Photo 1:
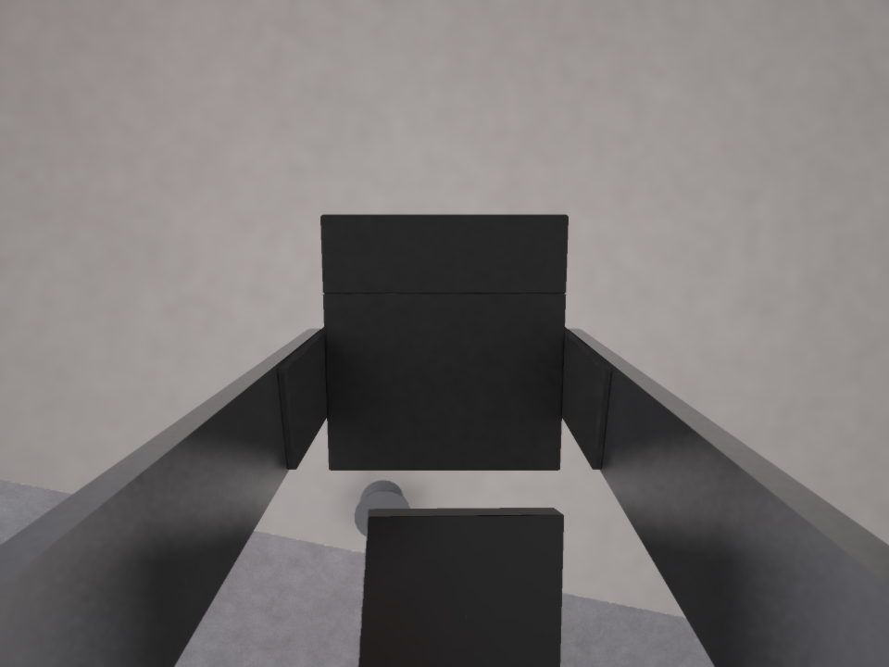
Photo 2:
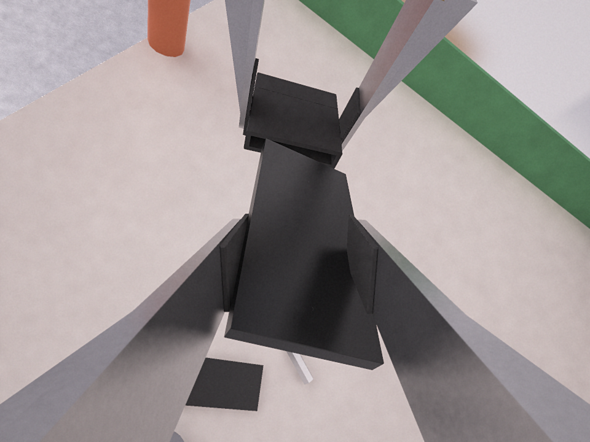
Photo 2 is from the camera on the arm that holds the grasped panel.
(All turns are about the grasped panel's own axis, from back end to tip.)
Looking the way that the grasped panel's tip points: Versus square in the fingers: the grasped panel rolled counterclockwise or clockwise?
clockwise
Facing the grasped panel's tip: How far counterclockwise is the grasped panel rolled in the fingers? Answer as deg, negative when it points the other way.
26
